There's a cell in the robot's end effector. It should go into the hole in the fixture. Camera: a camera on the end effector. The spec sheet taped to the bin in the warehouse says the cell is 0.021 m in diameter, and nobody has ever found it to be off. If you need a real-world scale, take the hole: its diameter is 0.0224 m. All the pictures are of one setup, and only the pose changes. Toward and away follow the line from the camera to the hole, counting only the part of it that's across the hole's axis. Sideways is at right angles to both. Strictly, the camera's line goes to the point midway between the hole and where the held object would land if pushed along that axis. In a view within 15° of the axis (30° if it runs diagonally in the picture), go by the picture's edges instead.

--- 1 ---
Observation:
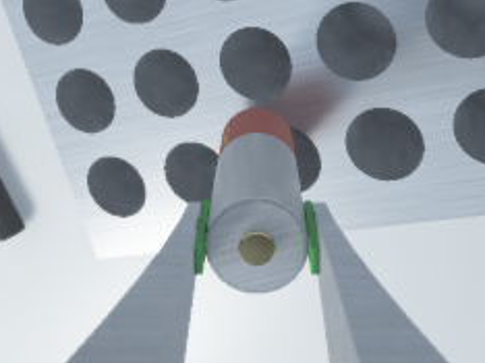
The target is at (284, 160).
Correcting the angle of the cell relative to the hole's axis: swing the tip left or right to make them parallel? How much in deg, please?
right, 19 deg

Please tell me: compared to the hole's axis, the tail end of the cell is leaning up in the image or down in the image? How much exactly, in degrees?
up, 6 deg

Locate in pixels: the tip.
(257, 141)

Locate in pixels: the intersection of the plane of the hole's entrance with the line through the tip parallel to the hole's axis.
(260, 136)

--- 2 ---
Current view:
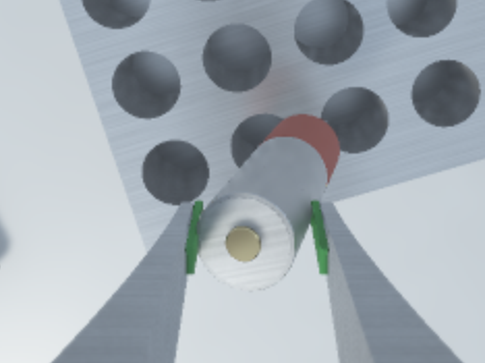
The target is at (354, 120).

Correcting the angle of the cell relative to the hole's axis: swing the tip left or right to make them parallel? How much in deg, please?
left, 13 deg

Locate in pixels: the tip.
(304, 148)

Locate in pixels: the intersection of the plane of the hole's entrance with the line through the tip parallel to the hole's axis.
(299, 128)

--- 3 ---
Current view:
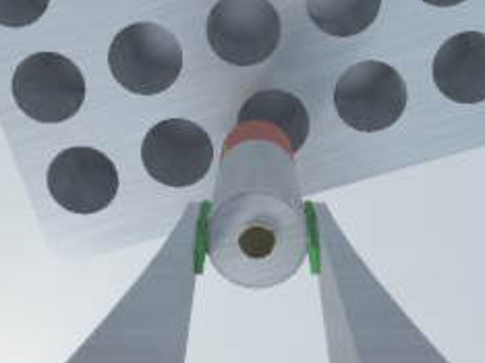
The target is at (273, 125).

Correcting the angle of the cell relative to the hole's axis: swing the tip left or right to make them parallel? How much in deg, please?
0 deg

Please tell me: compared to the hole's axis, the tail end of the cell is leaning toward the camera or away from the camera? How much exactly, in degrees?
toward, 4 deg

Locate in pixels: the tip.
(256, 154)

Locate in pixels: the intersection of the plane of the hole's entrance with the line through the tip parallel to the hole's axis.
(256, 146)

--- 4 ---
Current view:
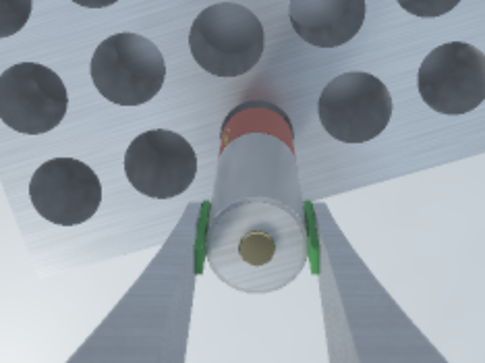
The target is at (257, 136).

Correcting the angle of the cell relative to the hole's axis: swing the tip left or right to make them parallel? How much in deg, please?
0 deg

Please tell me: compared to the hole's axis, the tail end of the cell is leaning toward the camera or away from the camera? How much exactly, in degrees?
0 deg

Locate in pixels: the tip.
(257, 141)

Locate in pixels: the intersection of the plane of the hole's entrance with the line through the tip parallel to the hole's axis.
(257, 136)

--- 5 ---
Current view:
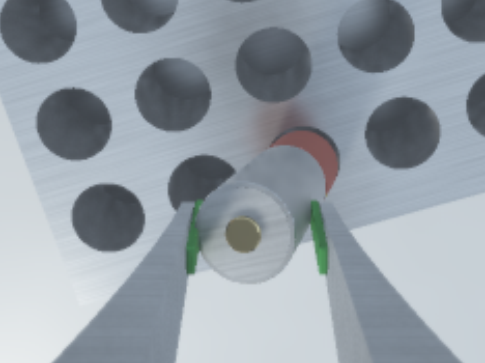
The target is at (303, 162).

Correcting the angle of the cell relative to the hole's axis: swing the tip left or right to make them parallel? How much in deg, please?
left, 11 deg

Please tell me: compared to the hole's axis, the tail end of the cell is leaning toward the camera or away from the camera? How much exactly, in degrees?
toward, 10 deg

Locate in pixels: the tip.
(302, 165)

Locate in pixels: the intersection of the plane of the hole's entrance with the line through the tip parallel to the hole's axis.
(301, 162)

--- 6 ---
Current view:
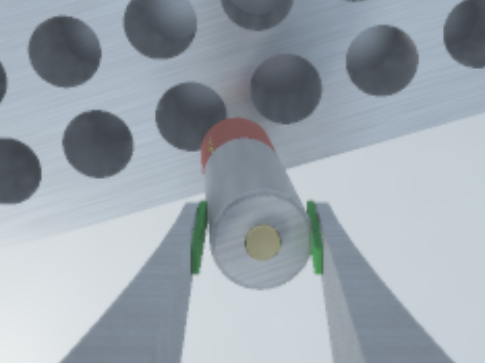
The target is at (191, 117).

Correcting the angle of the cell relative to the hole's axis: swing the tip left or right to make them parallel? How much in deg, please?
right, 5 deg

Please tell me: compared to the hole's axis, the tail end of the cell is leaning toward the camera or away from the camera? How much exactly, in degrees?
toward, 5 deg

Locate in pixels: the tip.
(236, 152)

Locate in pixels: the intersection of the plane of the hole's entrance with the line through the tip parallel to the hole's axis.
(237, 138)

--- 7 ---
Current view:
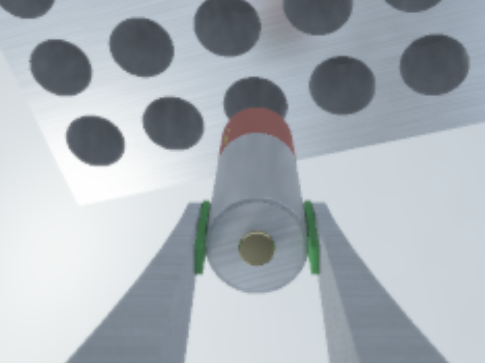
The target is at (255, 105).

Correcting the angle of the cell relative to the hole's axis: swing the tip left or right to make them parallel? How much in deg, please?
right, 3 deg

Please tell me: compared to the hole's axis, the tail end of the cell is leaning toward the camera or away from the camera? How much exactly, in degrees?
toward, 16 deg

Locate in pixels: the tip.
(257, 141)

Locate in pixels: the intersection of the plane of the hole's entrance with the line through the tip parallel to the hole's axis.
(268, 85)

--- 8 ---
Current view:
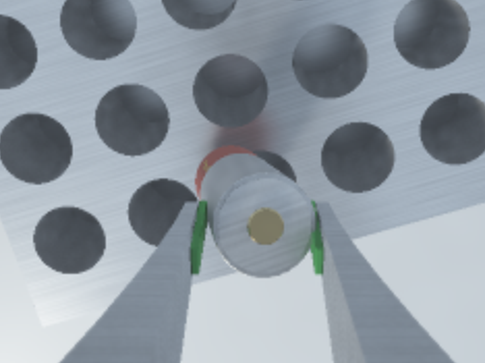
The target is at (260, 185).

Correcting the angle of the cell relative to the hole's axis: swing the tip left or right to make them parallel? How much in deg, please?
right, 7 deg

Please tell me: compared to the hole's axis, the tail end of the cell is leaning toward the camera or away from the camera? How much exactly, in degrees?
toward, 13 deg

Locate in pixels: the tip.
(230, 180)

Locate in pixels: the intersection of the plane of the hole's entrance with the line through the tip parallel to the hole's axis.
(231, 175)
